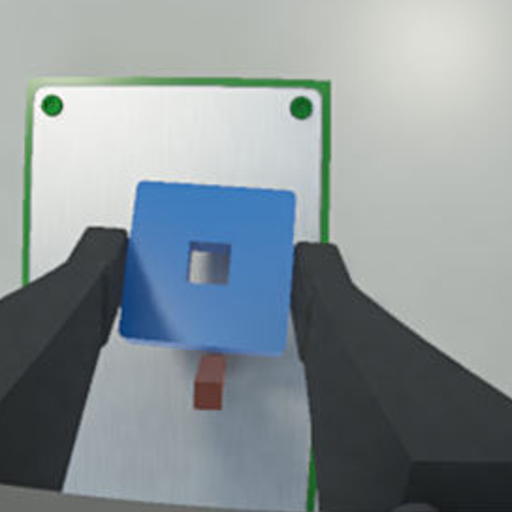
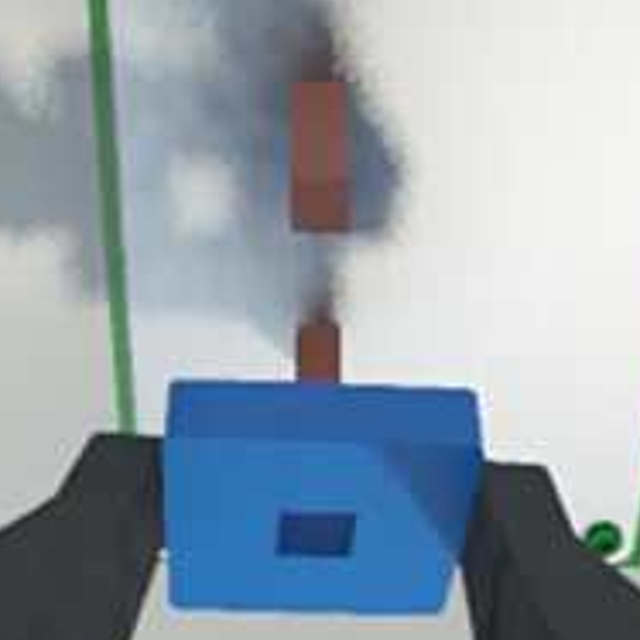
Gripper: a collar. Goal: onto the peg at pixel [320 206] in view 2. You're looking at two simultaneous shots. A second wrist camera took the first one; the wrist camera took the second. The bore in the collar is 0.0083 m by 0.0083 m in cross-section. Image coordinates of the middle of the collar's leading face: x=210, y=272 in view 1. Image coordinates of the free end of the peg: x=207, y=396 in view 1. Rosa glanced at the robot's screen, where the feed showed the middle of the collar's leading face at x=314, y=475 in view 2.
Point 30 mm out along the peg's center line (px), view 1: x=200, y=434
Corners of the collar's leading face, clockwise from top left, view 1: x=142, y=192, x=294, y=203, x=283, y=357, x=123, y=343
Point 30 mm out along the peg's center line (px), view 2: x=319, y=347
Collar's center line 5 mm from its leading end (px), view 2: x=315, y=512
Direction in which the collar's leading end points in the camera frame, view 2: [0.02, -0.79, 0.62]
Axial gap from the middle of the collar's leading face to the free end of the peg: 9.7 mm
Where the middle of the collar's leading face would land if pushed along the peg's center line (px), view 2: x=315, y=427
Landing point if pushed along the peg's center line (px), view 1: x=212, y=269
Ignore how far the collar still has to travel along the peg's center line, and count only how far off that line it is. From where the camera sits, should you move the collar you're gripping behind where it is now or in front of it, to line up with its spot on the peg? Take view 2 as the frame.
In front
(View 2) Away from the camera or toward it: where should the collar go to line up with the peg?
Toward it
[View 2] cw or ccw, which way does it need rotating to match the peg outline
ccw
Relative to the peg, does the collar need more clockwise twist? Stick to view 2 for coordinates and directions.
No.
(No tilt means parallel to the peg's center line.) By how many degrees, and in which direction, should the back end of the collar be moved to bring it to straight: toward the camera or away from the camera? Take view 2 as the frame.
17°, toward the camera
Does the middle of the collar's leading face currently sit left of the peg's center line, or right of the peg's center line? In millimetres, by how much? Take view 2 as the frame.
Left, 0.3 mm
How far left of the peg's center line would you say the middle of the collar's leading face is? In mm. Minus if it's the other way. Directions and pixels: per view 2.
0.3
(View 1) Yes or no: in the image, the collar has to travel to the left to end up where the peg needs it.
Yes
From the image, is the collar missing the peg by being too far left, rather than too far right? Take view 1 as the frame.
No
